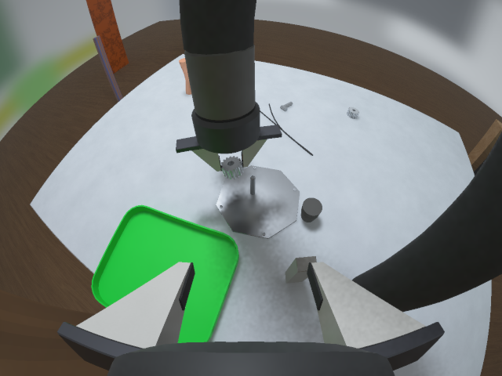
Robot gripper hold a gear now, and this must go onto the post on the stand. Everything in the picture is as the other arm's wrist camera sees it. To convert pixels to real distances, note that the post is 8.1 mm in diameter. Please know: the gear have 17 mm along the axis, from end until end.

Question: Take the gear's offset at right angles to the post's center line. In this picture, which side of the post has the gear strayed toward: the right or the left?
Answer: It has strayed toward the left.
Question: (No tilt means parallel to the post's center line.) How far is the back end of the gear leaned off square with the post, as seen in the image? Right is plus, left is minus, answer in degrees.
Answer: -9.5°
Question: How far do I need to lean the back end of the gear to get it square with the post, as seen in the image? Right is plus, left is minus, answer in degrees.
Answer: 9.5°
